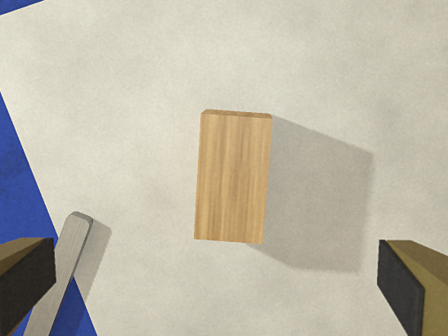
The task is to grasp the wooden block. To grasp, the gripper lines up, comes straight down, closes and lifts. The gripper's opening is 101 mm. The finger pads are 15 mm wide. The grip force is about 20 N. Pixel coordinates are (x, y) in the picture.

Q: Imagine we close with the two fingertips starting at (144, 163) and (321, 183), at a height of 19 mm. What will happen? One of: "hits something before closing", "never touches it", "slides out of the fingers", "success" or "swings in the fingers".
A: success
